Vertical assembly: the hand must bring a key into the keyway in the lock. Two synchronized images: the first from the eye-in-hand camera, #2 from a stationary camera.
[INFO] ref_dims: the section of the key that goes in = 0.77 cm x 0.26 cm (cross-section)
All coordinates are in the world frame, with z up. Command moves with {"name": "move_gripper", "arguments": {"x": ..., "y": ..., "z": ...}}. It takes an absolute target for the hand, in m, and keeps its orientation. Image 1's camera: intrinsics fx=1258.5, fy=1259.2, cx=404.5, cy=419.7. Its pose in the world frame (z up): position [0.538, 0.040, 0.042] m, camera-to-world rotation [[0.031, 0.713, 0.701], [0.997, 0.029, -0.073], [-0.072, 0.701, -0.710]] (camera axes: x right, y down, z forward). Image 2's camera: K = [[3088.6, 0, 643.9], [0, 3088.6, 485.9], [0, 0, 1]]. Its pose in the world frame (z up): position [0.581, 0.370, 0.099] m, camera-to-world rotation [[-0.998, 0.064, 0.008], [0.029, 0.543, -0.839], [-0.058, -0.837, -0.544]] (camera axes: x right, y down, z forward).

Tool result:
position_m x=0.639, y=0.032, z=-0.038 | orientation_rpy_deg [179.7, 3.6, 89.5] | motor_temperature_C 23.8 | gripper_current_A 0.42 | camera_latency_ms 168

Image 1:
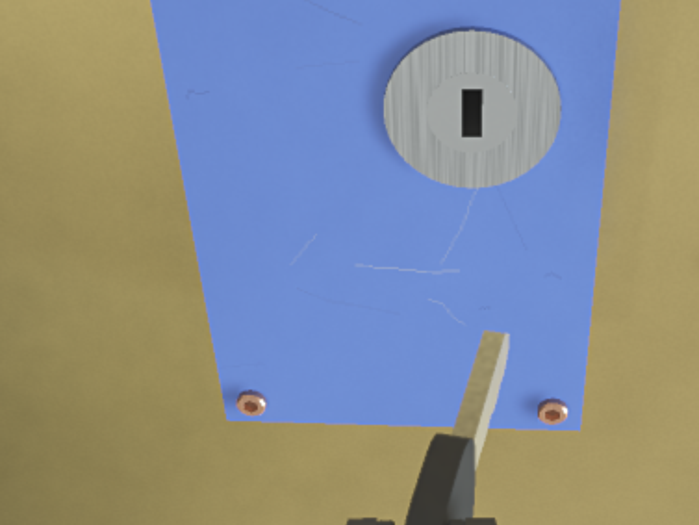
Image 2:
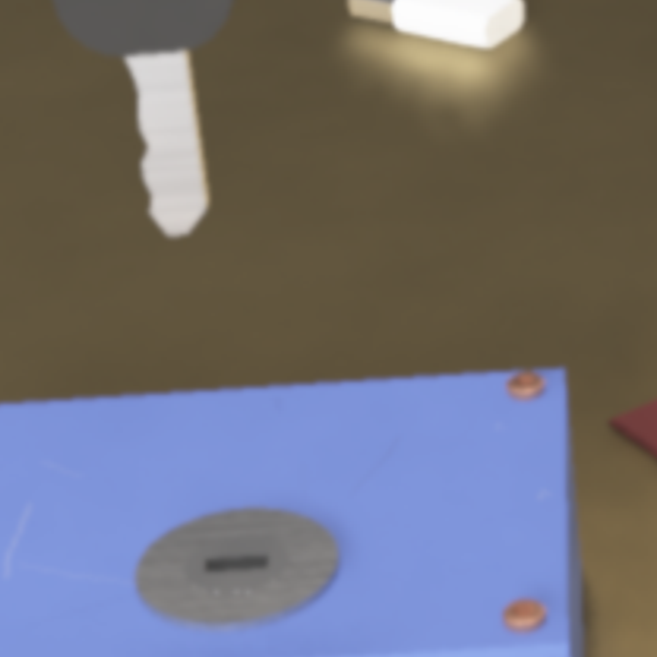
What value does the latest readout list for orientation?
[179.7, 3.6, 89.5]
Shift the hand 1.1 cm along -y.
{"name": "move_gripper", "arguments": {"x": 0.639, "y": 0.021, "z": -0.038}}
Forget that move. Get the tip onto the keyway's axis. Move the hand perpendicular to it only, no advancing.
{"name": "move_gripper", "arguments": {"x": 0.639, "y": 0.027, "z": -0.038}}
